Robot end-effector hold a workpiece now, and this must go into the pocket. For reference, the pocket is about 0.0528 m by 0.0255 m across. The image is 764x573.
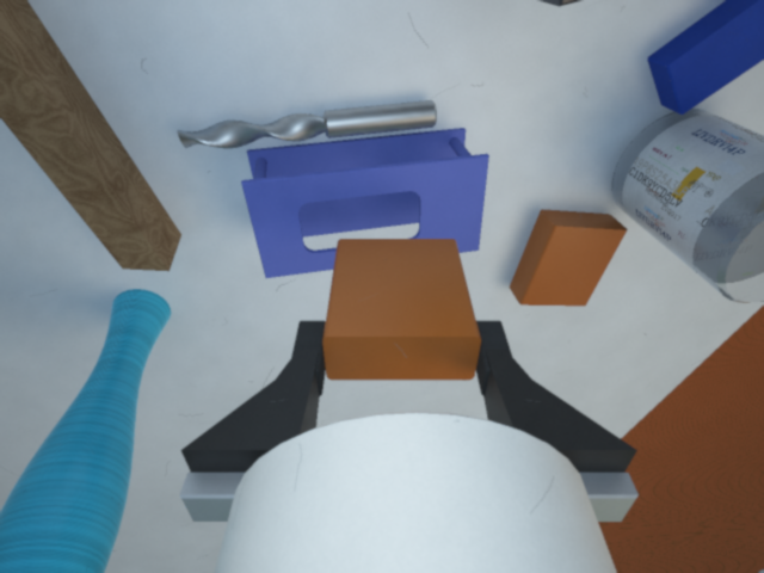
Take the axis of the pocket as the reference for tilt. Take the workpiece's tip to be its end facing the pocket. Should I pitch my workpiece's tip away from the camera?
No.
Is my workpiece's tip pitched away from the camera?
Yes.
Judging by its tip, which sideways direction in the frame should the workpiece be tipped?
Left
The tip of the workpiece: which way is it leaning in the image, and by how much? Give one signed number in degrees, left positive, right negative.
-8.8°
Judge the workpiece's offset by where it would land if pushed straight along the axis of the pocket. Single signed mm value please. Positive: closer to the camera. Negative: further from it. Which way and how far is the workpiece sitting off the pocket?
-3.3
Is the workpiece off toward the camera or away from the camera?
away from the camera
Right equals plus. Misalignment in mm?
9.7 mm
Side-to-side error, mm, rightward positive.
9.7 mm
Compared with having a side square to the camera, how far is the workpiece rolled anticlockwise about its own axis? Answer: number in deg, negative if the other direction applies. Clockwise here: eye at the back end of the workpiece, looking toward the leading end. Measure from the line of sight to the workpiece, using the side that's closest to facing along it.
-3.3
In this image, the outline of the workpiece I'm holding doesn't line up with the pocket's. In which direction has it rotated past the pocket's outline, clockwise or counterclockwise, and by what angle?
Clockwise, 2.6°.
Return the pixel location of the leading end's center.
(396, 258)
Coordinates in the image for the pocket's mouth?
(361, 223)
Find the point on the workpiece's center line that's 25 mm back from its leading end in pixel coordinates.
(398, 298)
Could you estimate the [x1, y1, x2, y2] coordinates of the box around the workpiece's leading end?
[337, 238, 457, 277]
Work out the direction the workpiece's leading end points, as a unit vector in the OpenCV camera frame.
[0.00, -0.60, 0.80]
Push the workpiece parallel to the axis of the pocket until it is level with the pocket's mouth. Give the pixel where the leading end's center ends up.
(384, 223)
